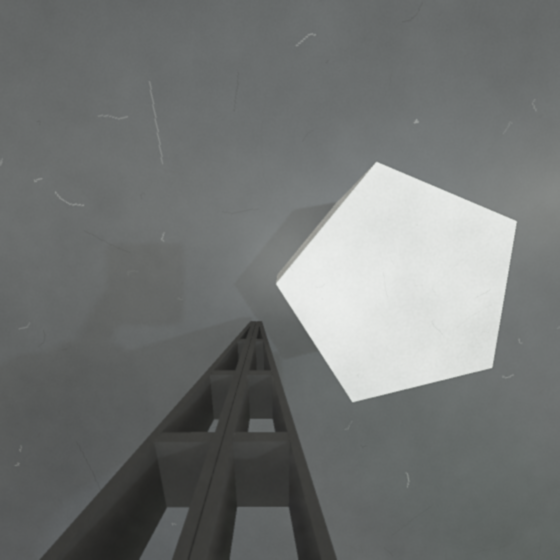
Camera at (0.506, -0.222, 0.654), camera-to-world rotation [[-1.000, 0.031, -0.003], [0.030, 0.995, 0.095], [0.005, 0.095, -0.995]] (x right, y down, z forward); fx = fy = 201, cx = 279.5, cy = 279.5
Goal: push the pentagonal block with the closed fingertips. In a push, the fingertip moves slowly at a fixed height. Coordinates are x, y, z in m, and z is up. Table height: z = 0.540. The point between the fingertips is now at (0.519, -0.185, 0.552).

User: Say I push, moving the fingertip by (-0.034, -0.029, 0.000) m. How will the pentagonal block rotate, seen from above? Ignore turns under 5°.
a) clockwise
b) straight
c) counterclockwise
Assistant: a

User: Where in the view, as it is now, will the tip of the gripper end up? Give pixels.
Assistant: (321, 275)
